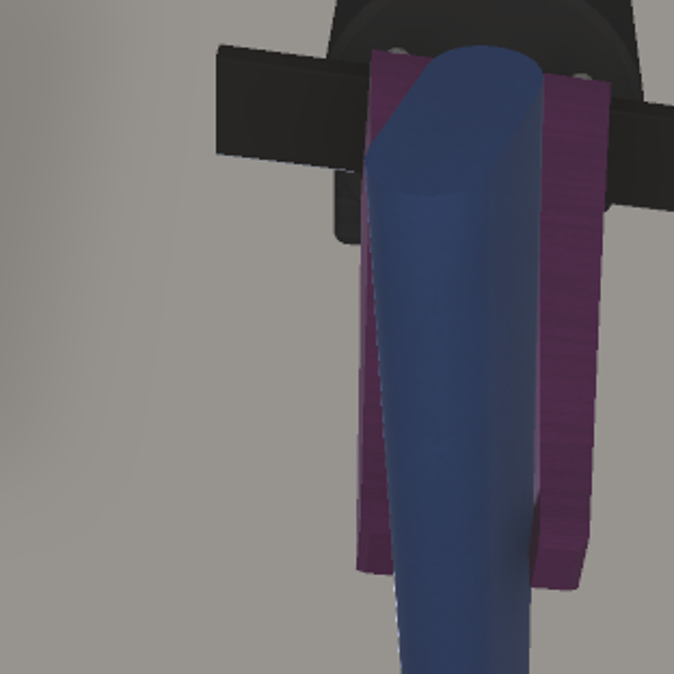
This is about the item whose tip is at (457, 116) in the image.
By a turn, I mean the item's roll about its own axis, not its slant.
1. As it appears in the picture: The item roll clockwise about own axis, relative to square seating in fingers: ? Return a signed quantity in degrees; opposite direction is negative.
+18

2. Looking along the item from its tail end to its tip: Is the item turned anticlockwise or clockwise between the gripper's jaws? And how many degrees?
Anticlockwise, 18°

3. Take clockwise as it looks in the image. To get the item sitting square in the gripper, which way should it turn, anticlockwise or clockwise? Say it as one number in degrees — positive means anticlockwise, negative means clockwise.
+18

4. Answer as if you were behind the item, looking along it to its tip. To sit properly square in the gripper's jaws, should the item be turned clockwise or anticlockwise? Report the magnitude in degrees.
Clockwise, 18°
